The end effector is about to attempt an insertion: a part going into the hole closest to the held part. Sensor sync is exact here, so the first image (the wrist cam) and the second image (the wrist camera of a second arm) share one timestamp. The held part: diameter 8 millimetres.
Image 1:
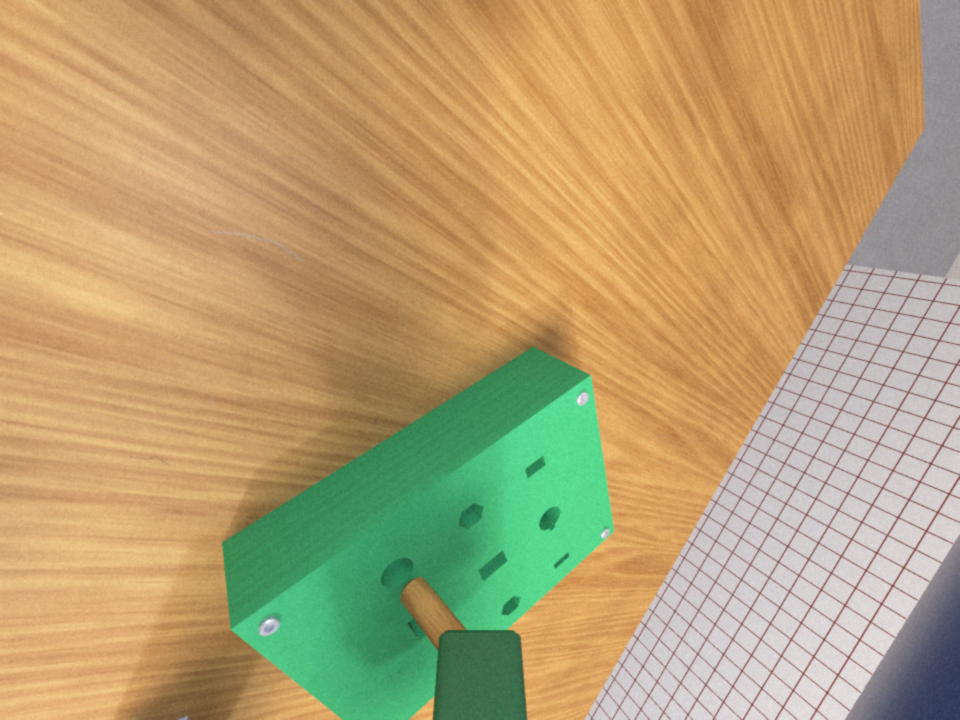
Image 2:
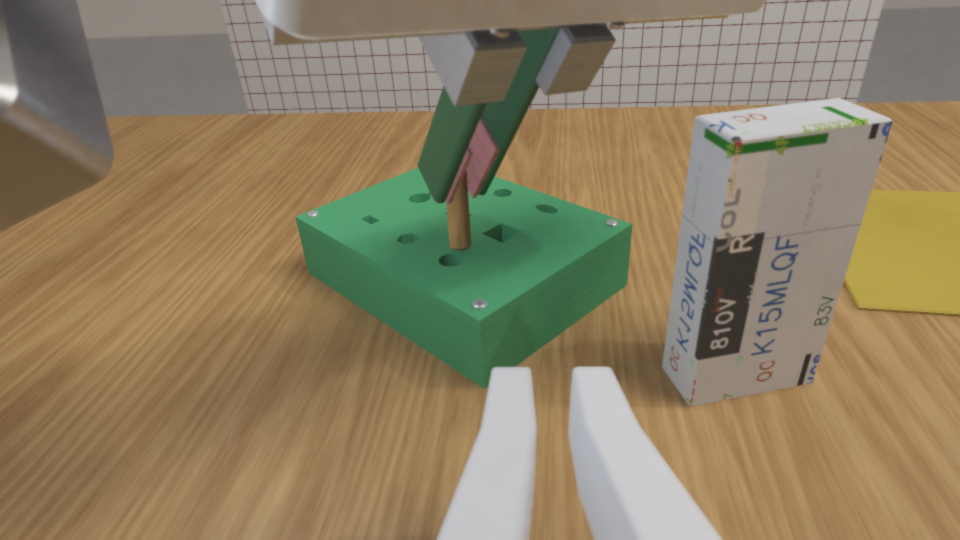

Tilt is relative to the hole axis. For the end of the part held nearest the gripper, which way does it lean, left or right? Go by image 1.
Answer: right
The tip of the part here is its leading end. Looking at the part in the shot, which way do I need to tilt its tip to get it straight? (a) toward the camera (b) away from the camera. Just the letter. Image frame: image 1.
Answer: b
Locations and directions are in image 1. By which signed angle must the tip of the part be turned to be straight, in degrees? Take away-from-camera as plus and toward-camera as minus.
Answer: +7°
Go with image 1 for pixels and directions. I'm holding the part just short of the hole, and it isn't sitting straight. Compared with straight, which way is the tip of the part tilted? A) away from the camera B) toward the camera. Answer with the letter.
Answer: B
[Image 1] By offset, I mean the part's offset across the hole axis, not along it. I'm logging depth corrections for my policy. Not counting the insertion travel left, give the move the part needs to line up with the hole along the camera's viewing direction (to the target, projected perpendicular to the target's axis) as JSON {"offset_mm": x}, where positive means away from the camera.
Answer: {"offset_mm": -5.7}
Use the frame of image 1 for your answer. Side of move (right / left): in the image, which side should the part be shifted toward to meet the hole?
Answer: Left
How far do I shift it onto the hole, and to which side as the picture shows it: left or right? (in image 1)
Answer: 1.2 mm to the left
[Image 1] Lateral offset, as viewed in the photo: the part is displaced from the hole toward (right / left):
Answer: Right
